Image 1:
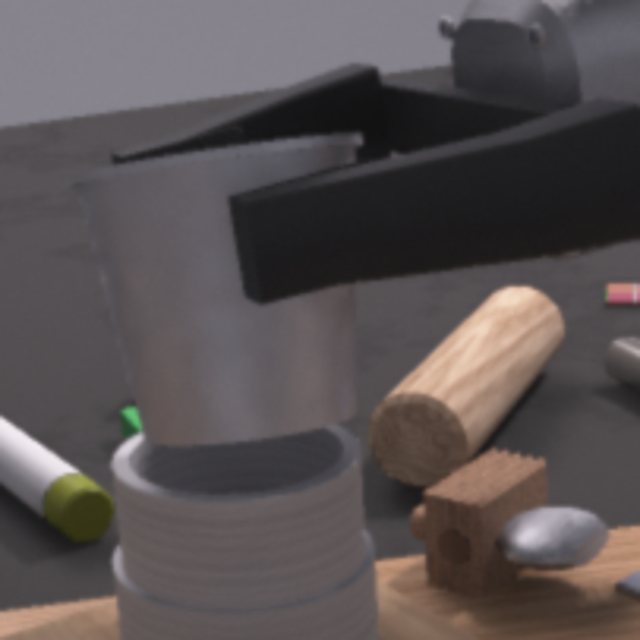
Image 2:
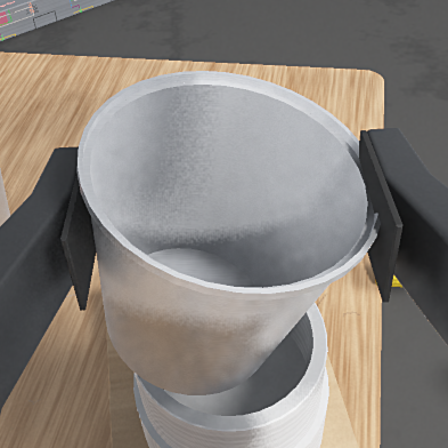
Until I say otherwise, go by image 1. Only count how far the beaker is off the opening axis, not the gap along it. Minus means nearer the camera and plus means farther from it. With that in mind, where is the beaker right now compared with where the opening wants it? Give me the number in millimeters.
-8.7 mm
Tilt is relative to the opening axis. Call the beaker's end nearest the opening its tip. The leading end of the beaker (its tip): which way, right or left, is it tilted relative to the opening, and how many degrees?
Right, 4°
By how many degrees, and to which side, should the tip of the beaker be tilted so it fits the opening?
4° to the left
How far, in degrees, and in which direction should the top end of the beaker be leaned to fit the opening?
4° to the right
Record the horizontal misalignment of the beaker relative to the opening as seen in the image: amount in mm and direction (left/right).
3.4 mm right
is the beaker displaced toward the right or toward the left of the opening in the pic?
toward the right
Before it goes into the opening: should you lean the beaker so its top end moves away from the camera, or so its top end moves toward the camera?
toward
